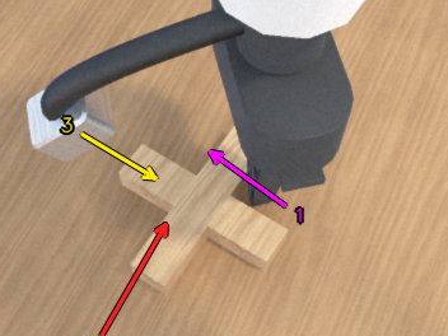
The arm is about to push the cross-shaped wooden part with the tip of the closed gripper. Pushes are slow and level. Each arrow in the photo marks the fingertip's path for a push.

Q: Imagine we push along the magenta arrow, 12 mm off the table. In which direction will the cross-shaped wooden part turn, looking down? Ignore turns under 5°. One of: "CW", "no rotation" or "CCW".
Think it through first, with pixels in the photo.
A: The push goes from (285, 205) to (211, 152).
In the photo, it goes mostly left.
The center of mass is at (202, 206).
The push's line passes above the center of mass.
Pushing left, above the center of mass, turns it counterclockwise.
Answer: CCW
